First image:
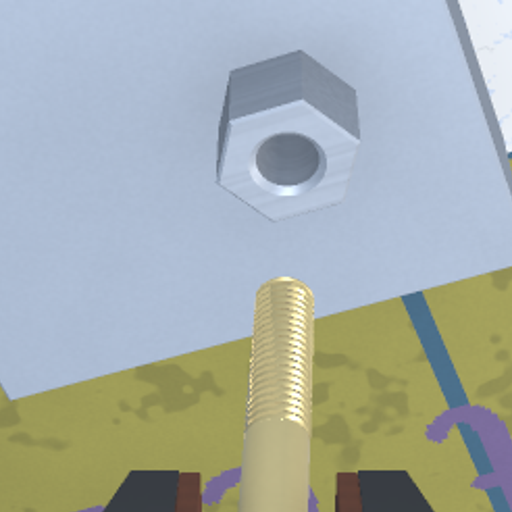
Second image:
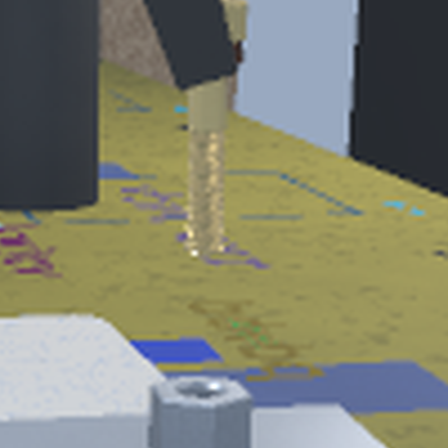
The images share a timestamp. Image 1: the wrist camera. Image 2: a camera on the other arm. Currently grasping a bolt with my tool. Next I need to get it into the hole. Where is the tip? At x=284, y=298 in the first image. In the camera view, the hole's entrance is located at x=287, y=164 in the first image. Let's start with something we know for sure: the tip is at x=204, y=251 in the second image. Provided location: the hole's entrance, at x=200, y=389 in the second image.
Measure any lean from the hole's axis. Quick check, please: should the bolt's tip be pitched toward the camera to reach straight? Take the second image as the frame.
Yes
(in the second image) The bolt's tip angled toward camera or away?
away
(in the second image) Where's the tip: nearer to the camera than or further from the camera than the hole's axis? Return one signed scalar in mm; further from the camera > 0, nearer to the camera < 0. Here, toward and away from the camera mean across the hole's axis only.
-1
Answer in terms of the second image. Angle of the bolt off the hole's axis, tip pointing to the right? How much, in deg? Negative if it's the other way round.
+1
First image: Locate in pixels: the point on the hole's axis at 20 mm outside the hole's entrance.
x=289, y=280
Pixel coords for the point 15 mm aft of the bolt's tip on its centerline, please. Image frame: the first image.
x=278, y=407
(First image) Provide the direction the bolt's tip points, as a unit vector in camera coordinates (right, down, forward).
[0.05, -0.48, 0.87]
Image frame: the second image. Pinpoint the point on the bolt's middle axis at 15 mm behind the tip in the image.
x=206, y=155
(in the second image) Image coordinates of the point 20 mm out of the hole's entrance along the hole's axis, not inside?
x=205, y=268
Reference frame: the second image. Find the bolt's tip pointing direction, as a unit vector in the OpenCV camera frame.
[0.00, 0.93, 0.37]
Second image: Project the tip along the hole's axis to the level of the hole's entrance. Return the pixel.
x=199, y=390
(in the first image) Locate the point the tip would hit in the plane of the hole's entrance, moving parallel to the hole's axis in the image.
x=282, y=163
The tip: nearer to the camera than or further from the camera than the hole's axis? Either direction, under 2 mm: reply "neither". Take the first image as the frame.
neither
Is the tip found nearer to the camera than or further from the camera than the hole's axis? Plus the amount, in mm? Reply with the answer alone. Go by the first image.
0 mm
